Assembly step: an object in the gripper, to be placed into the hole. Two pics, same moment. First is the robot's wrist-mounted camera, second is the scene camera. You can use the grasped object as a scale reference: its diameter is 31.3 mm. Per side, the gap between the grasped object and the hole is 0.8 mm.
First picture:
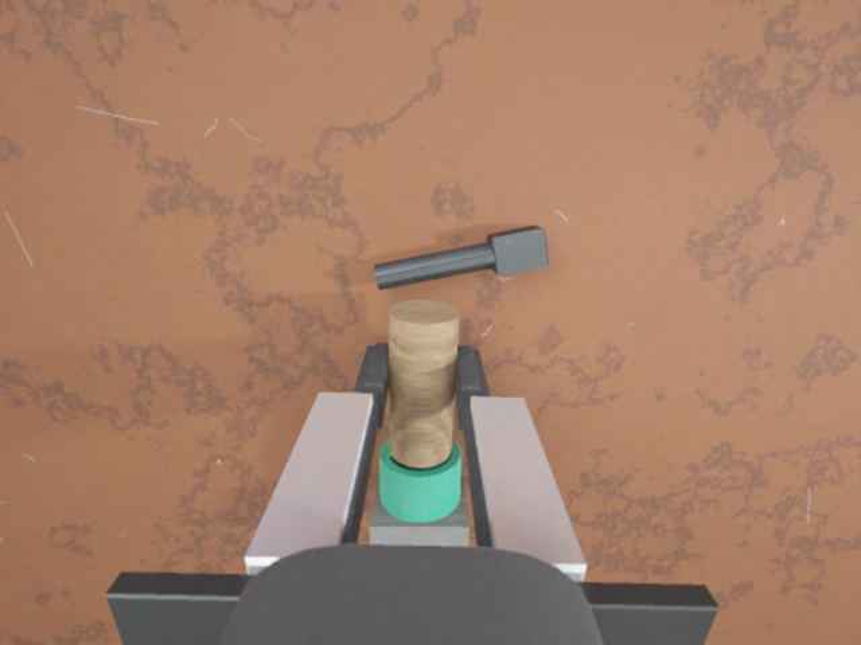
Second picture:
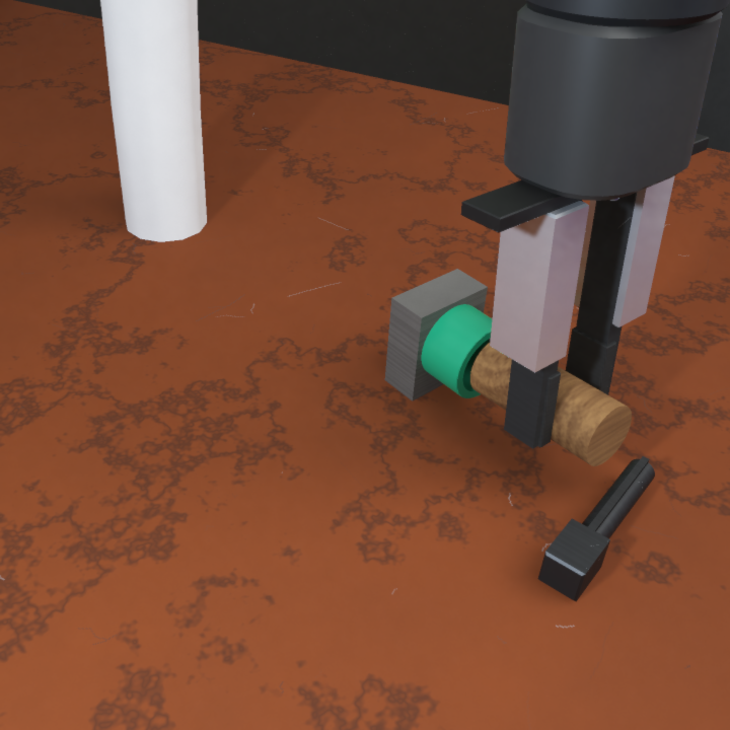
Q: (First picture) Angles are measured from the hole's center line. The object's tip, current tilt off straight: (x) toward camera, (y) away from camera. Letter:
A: y

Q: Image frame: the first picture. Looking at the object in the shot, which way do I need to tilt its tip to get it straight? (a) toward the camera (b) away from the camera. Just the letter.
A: a

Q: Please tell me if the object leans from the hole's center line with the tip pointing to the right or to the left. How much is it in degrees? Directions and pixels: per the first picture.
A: left, 1 degree

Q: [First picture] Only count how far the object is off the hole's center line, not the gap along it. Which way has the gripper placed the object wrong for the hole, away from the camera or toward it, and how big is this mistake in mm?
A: Toward the camera, 2.0 mm.

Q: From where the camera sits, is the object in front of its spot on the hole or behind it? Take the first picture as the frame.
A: in front

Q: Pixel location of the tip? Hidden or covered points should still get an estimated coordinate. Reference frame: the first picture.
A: (420, 446)

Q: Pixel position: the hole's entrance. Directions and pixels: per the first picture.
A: (420, 451)

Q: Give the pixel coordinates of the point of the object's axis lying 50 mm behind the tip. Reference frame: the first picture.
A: (422, 357)

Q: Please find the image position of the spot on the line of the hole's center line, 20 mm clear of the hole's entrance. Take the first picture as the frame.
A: (420, 416)

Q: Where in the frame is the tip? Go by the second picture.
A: (492, 364)

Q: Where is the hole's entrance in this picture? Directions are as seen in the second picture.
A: (485, 363)

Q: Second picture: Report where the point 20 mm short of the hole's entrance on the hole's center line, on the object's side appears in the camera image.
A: (515, 383)

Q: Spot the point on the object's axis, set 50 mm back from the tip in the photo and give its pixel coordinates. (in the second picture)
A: (569, 411)

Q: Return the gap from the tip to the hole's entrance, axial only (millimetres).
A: 4.3 mm

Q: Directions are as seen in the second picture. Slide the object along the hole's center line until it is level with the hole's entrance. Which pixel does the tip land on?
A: (486, 360)

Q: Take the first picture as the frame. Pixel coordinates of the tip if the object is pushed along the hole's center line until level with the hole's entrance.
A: (420, 453)

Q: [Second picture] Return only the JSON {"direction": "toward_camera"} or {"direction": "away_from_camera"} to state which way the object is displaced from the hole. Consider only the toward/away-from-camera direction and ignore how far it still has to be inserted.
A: {"direction": "toward_camera"}

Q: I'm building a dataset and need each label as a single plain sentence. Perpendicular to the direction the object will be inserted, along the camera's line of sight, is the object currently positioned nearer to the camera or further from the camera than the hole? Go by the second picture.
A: It is positioned nearer to the camera.

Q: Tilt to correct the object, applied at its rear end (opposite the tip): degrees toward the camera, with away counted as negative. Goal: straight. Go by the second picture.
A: -4°

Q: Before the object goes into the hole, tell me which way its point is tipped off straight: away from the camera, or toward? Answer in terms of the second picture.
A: Away

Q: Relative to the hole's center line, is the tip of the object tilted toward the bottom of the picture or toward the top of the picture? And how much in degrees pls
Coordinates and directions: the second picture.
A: down, 2 degrees
